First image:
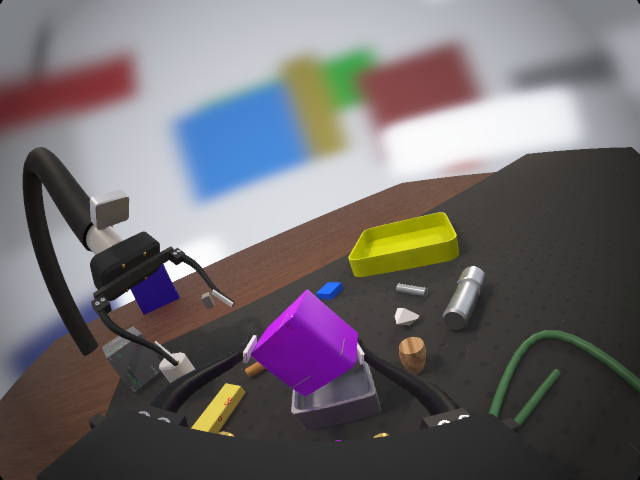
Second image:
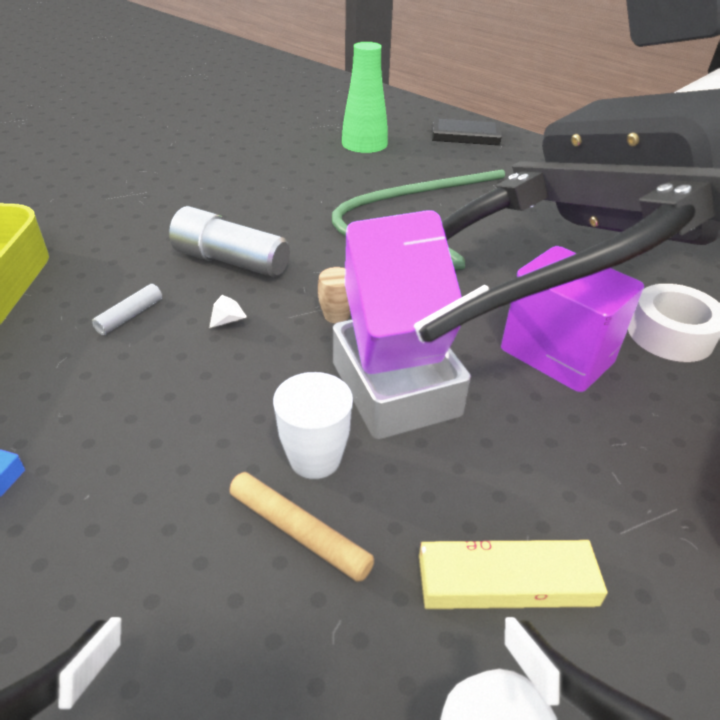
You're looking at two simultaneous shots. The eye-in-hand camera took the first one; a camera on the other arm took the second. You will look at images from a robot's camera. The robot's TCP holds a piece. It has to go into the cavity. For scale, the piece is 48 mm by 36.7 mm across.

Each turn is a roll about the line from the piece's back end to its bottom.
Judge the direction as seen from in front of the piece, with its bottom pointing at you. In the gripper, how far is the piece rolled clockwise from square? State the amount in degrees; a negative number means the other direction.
-20
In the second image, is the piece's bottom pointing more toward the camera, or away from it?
away
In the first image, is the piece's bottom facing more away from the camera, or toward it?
away
